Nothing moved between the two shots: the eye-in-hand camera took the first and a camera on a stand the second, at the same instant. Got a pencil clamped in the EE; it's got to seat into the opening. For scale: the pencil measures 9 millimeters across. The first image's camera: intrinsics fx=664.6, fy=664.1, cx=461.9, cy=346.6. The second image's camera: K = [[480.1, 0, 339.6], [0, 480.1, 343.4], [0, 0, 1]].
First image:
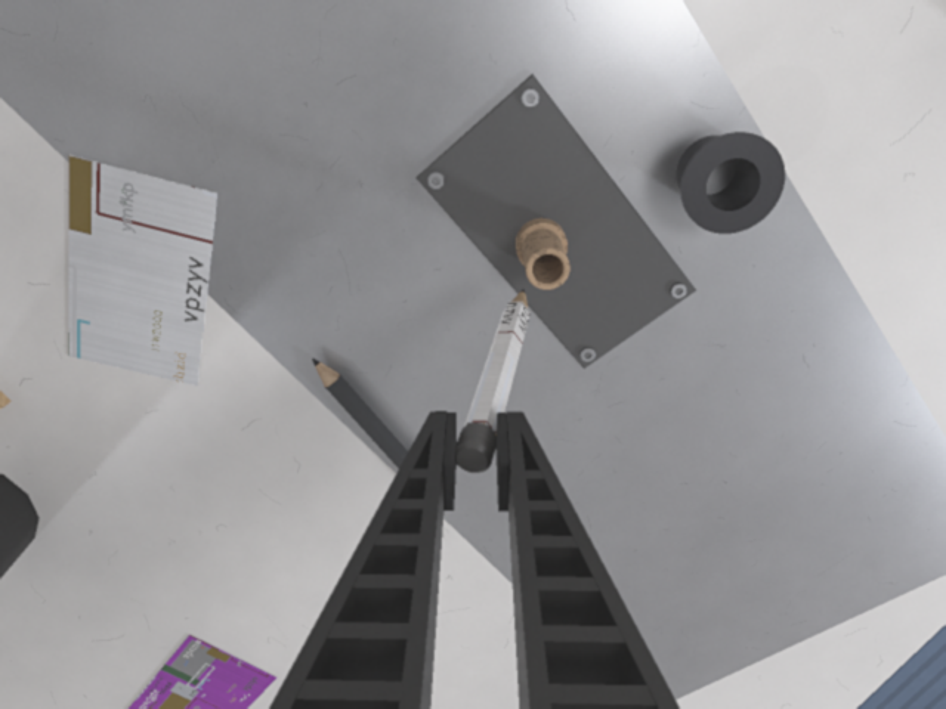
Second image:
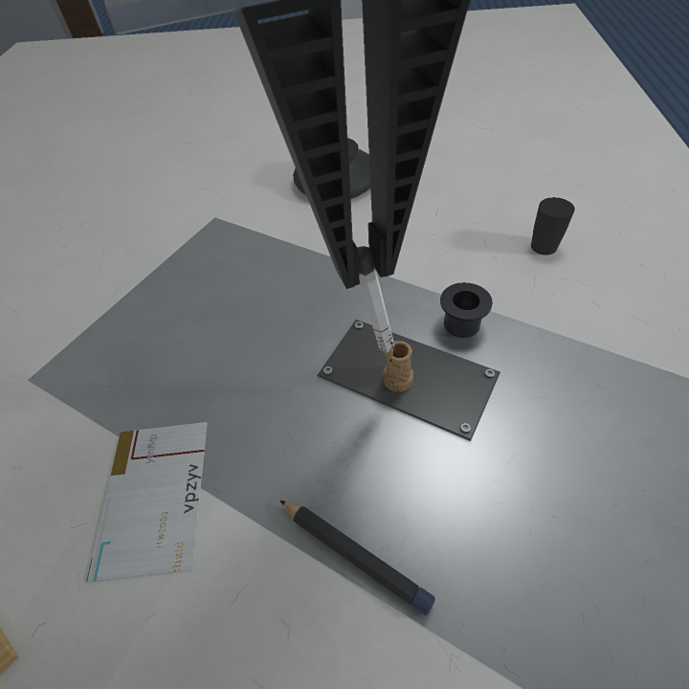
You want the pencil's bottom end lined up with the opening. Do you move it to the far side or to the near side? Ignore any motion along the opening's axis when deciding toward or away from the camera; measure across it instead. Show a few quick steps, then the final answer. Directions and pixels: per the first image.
The first image: leading end at x=523, y=290, opening at x=547, y=269
The second image: leading end at x=391, y=361, opening at x=399, y=350
Let g be the gap along the axis, d the offset away from the first image's camera, and s the offset to the right in the first image
s ≈ -9.5 mm
In the first image it looks 4.4 mm out along the axis: 0.35 g + 0.93 d + 0.06 s = 4.4
In the second image it looks -6.6 mm out along the axis: 0.62 g - 0.6 d + 0.51 s = -6.6
Solving: g = 1.7 mm, d = 4.7 mm
=> near side
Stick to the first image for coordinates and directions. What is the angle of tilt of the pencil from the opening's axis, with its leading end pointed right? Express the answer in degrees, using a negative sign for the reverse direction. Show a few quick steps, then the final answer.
Leading end at x=523, y=290
50 mm back along its center line: x=500, y=364
If it were straight, that would be at x=534, y=357
The difference has a component of 34.4 px left
At about 3.64 px/mm, that's 34.4 / 3.64 = 9.5 mm
Its tail end leans asin(9.5 / 50) = 11° that way, so its leading end points right
=> 11
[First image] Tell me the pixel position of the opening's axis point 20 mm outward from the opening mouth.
x=553, y=291
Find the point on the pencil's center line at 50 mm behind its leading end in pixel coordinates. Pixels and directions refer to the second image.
x=377, y=311
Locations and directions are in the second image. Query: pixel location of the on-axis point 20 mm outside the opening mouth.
x=399, y=327
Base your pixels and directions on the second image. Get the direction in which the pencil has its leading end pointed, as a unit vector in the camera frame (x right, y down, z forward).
[0.22, 0.52, 0.82]
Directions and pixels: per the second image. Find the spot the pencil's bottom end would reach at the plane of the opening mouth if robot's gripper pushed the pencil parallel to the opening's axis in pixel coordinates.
x=391, y=363
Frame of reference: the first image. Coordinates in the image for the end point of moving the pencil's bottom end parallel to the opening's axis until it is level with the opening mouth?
x=523, y=288
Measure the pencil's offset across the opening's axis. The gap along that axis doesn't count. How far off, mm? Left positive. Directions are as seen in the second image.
4.4 mm
